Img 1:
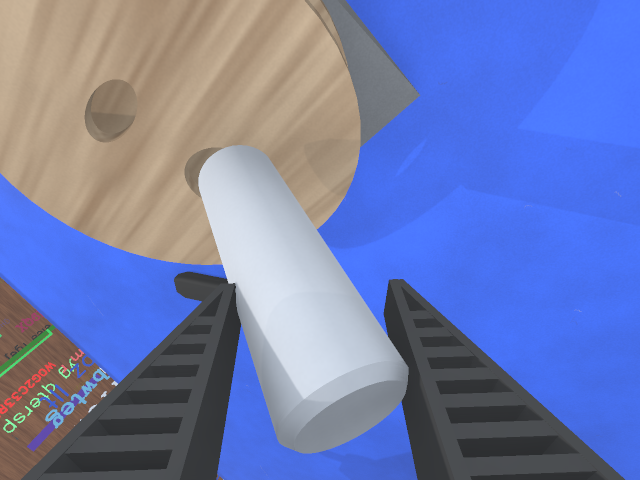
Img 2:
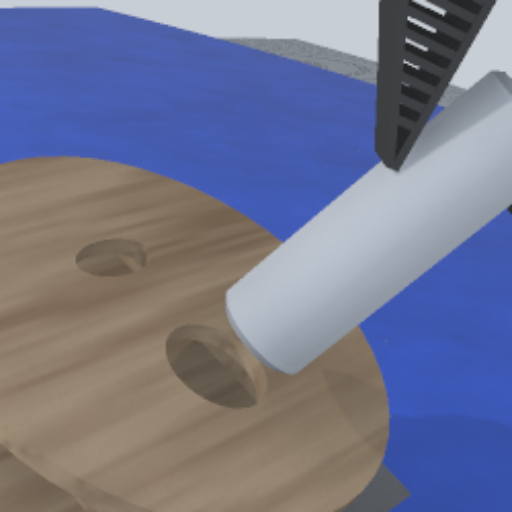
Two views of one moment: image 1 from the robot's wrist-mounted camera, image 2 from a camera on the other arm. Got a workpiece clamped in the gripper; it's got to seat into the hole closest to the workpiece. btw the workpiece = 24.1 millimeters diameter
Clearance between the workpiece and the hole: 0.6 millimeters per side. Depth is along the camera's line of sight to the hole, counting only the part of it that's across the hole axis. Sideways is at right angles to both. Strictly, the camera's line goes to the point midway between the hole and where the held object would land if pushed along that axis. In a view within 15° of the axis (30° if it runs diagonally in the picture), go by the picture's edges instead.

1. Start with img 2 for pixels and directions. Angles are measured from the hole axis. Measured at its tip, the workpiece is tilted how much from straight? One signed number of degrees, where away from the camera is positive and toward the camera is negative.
-14°
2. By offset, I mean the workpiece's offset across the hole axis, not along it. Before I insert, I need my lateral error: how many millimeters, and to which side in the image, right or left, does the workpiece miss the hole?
4 mm, right
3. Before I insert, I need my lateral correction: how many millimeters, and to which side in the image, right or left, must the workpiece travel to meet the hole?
4 mm, left
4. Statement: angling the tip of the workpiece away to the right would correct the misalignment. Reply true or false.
true
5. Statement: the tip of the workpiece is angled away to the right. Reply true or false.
false
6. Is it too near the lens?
No
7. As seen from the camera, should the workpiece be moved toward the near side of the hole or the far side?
near
